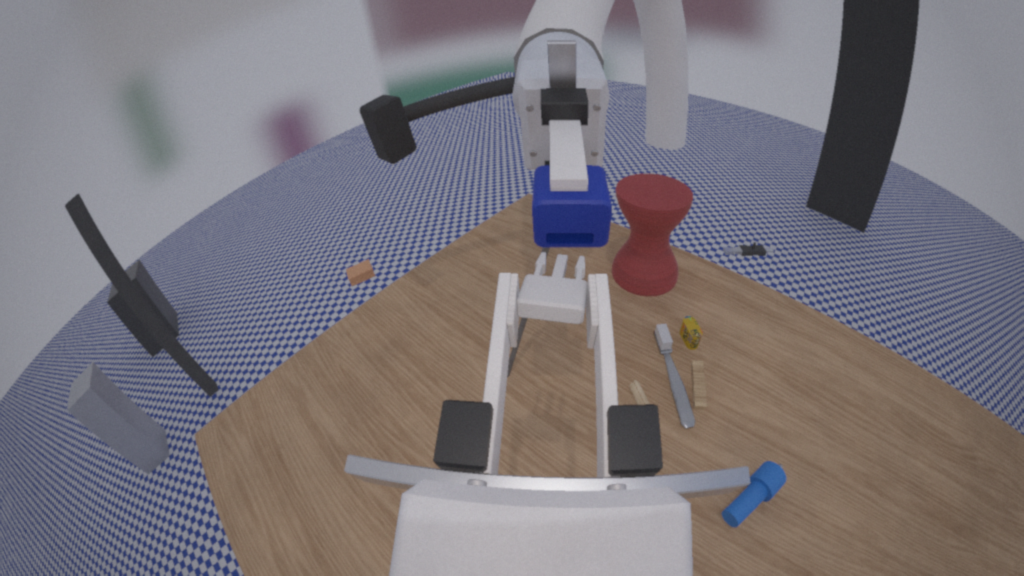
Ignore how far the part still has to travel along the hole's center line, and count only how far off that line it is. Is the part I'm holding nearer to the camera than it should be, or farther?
It's nearer than it should be.

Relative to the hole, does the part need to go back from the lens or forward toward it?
Back from the lens, 1.4 mm.

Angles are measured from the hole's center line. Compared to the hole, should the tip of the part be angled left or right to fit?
Left.

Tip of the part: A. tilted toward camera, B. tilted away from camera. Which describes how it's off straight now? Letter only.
B

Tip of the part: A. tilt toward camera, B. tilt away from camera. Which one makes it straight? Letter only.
A

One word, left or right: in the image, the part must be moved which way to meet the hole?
right

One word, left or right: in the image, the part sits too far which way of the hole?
left
